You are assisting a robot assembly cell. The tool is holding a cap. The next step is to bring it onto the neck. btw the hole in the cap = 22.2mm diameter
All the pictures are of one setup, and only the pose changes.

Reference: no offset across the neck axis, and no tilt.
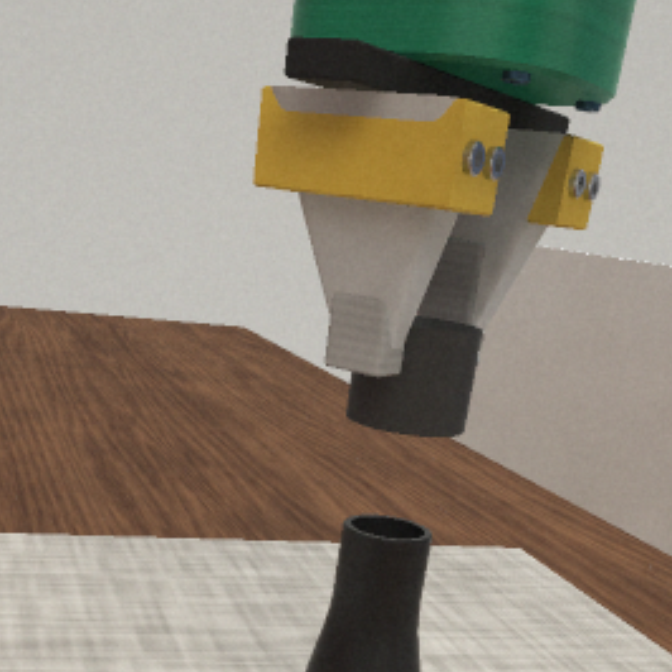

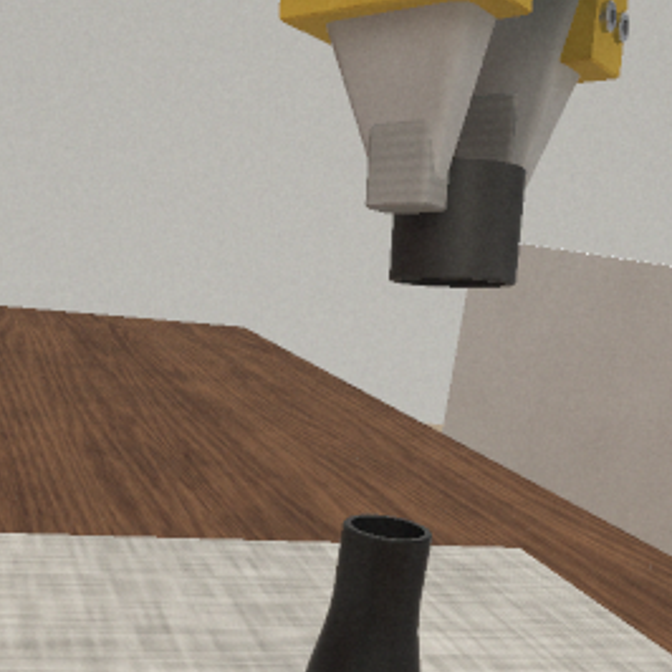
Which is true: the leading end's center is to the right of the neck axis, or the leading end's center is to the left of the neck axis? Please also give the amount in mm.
5 mm right
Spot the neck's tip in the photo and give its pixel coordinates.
(387, 527)
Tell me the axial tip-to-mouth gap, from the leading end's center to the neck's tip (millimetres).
54

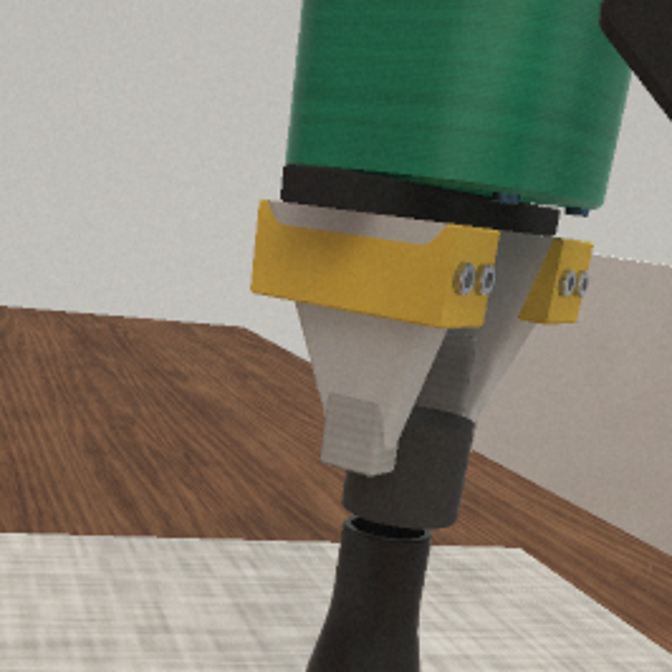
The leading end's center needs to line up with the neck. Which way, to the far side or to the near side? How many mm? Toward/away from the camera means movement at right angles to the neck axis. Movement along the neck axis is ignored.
2 mm to the far side
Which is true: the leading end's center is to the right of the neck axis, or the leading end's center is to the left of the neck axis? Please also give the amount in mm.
2 mm right
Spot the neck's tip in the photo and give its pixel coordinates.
(387, 527)
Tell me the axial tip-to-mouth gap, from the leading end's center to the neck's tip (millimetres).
5

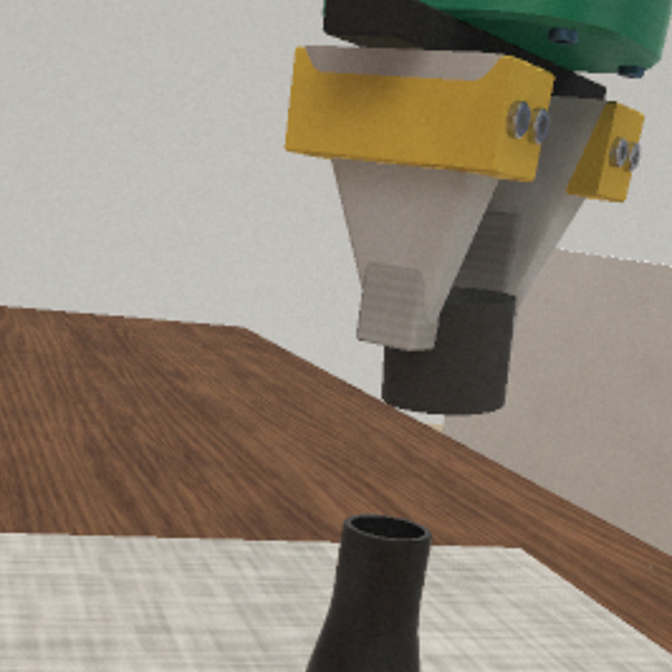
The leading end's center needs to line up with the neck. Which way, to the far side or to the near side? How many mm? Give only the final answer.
3 mm to the far side
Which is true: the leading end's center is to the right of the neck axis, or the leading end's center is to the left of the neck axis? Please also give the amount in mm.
7 mm right
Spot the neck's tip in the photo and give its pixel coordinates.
(387, 527)
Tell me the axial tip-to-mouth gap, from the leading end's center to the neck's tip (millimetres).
30

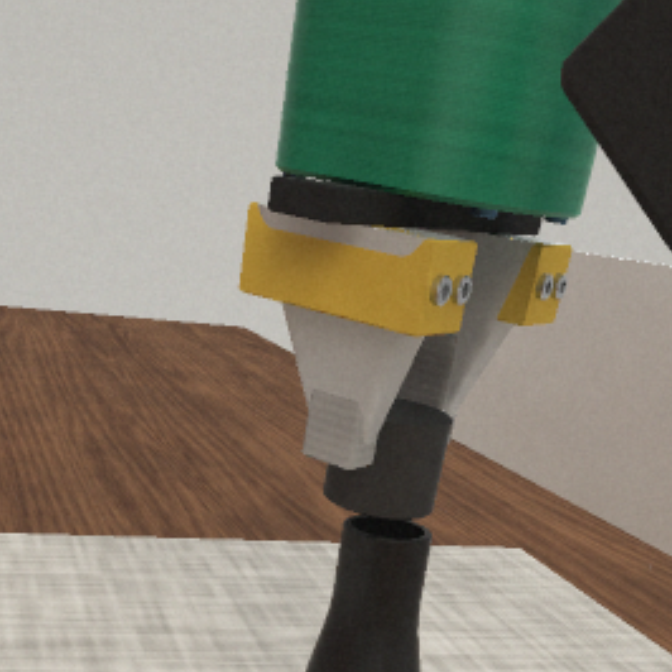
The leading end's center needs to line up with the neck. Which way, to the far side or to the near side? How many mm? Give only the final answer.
9 mm to the near side
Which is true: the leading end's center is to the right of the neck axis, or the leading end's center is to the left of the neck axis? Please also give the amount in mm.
3 mm left
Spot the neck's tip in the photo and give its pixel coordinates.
(387, 527)
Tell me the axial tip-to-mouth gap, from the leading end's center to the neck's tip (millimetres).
4

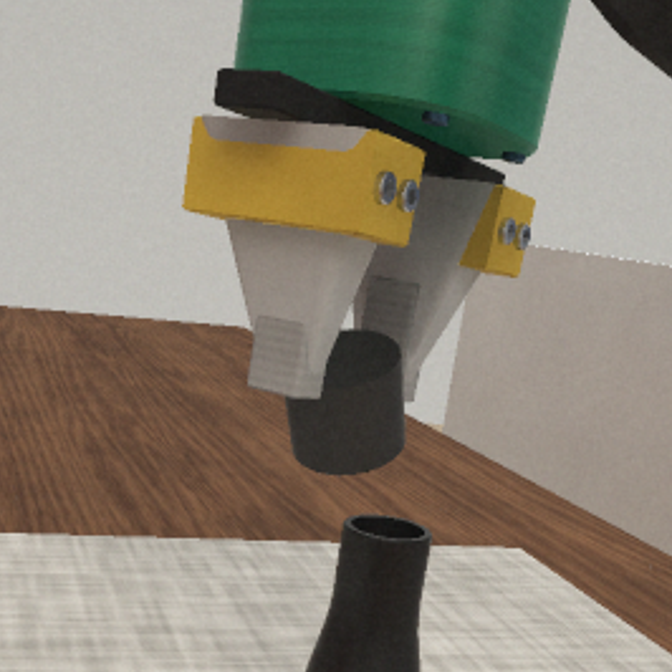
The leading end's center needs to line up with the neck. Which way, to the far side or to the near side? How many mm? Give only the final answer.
8 mm to the near side
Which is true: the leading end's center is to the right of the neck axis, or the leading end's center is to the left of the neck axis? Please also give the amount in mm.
12 mm left
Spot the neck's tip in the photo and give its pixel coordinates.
(387, 527)
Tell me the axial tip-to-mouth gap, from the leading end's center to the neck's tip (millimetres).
16

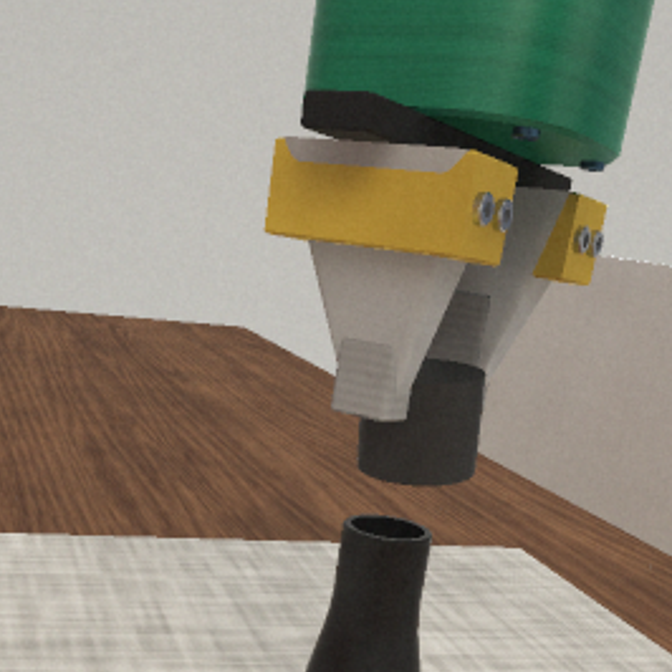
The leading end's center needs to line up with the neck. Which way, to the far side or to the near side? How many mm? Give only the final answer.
0 mm
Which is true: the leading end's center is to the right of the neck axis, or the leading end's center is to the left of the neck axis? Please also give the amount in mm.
4 mm right
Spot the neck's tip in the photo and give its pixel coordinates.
(387, 527)
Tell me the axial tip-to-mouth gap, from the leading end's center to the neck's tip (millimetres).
14

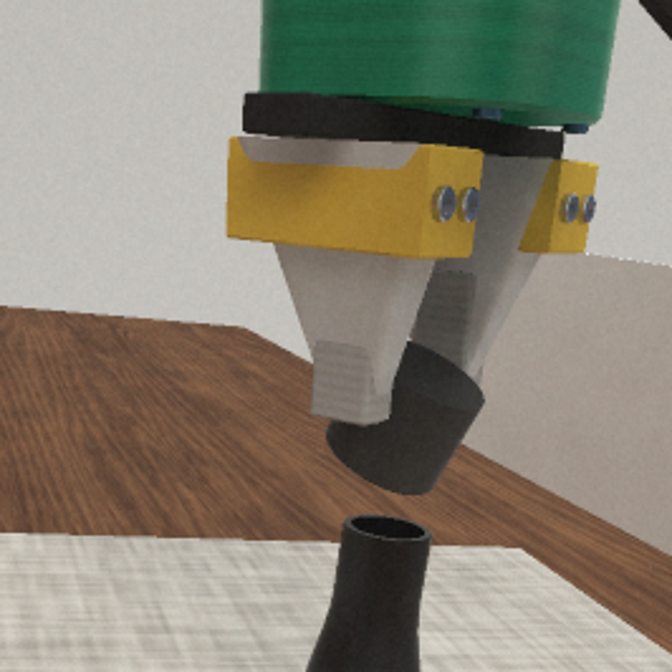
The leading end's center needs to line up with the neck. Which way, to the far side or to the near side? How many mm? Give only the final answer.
8 mm to the far side
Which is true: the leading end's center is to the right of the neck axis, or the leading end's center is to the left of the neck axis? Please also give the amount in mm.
4 mm left
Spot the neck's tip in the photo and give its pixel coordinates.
(387, 527)
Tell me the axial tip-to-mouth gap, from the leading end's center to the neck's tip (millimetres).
17
